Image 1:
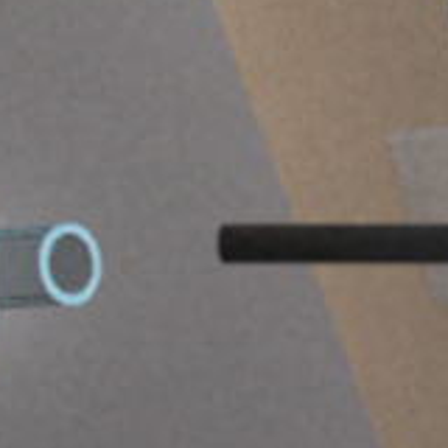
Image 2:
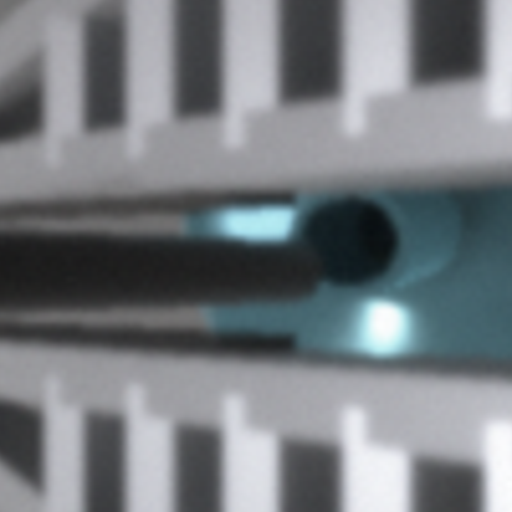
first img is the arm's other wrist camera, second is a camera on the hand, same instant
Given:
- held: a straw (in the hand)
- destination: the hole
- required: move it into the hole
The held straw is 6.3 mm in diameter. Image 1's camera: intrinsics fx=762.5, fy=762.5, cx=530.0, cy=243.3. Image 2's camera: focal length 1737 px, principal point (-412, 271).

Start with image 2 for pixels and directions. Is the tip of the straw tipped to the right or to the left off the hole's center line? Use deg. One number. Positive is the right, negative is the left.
7
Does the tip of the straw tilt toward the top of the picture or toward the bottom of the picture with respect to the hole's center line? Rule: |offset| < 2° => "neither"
down
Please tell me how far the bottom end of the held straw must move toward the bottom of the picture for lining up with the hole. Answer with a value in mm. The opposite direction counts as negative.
-1.4
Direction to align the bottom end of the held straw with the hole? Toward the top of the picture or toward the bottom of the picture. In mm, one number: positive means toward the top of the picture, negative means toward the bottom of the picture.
1.4
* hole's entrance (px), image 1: (71, 264)
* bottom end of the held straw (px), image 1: (225, 243)
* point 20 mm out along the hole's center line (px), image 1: (189, 255)
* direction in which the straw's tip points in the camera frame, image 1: [-1.00, 0.00, 0.02]
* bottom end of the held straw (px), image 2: (289, 271)
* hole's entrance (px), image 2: (348, 241)
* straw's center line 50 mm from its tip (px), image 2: (40, 271)
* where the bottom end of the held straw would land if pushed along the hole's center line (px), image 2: (348, 254)
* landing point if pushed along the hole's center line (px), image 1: (71, 255)
